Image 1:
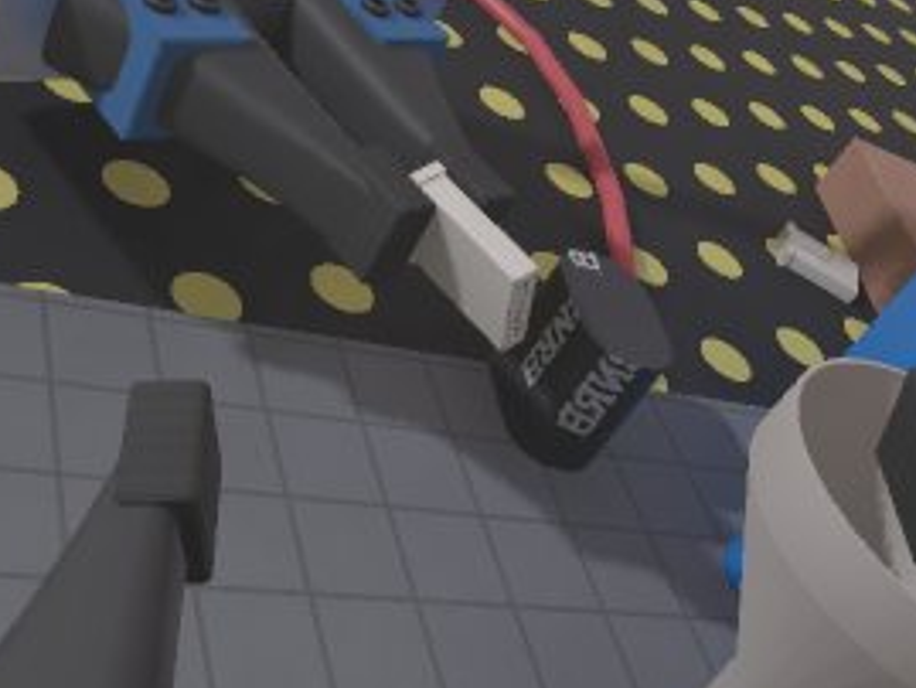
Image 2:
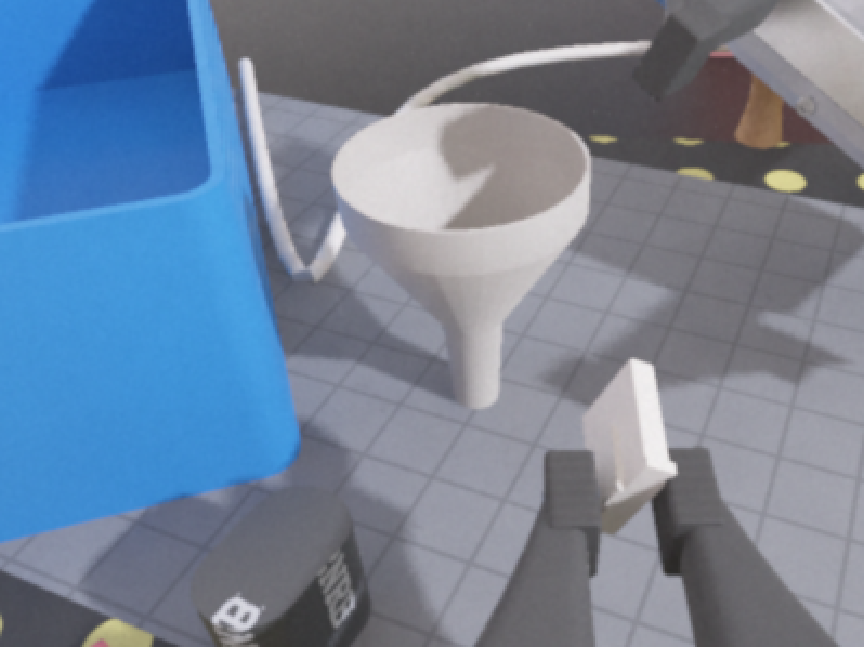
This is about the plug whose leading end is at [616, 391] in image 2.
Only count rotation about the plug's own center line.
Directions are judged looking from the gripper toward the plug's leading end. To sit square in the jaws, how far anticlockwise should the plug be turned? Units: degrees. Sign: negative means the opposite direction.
26
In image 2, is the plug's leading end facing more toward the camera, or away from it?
Away
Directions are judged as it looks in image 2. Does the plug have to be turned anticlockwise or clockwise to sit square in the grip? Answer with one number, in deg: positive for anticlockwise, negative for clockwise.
26
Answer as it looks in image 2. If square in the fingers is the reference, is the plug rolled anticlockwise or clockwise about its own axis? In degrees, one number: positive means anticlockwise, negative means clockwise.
-26
